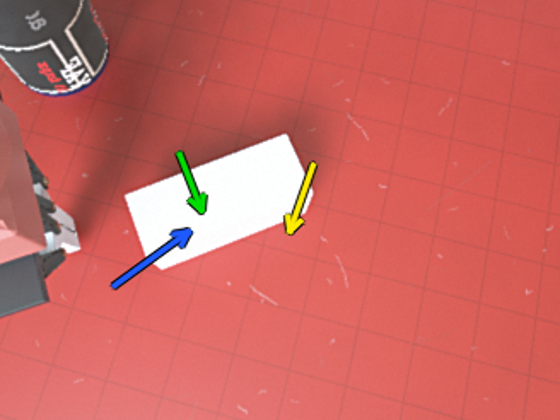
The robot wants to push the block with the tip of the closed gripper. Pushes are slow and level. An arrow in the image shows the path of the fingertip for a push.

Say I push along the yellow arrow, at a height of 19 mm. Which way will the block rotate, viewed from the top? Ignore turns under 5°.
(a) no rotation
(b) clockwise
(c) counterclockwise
b
